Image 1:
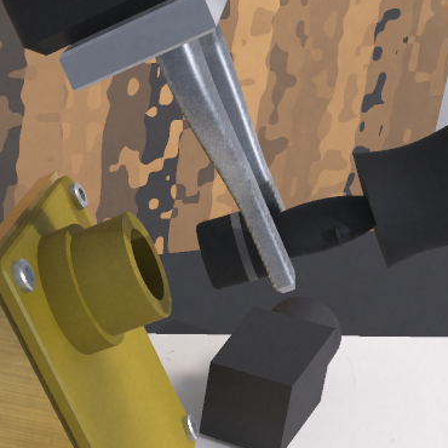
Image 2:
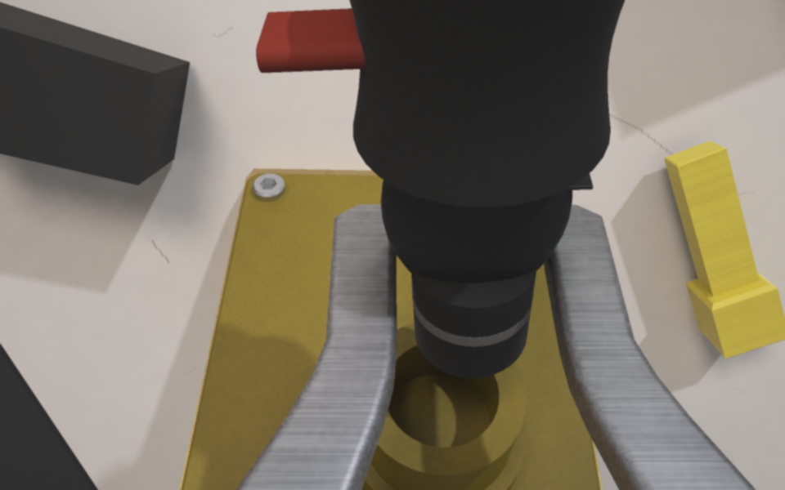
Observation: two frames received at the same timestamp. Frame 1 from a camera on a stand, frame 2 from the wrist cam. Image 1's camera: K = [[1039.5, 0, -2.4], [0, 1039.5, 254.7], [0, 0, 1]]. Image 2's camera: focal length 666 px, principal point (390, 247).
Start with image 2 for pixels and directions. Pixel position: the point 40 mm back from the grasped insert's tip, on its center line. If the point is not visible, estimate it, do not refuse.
(482, 46)

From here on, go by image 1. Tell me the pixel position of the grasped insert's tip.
(206, 257)

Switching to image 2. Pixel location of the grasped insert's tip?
(470, 333)

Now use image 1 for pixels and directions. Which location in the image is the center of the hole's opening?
(147, 264)

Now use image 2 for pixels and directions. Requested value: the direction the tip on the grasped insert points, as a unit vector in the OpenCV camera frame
[0.06, 0.69, 0.72]

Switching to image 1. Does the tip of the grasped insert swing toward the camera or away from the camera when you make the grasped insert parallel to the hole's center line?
away

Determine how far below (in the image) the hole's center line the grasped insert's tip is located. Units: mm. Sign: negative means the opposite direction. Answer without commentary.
+2.9

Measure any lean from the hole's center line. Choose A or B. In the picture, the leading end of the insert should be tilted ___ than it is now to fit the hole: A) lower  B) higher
A

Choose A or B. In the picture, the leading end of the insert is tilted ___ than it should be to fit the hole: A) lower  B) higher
B

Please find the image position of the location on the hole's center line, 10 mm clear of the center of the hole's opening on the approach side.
(192, 247)

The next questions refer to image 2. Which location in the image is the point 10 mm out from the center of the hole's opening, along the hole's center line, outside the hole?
(446, 357)

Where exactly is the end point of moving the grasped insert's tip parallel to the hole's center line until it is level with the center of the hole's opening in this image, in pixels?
(461, 377)

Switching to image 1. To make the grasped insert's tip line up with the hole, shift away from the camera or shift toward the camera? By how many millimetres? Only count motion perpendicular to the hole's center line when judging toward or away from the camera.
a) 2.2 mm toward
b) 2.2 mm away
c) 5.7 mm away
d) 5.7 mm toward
b

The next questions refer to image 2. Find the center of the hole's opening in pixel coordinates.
(441, 391)

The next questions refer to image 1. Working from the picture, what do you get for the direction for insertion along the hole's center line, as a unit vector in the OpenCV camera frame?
[-0.86, 0.35, 0.38]

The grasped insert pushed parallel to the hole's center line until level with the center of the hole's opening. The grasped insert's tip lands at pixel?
(150, 278)

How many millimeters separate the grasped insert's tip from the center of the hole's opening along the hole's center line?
12.4 mm
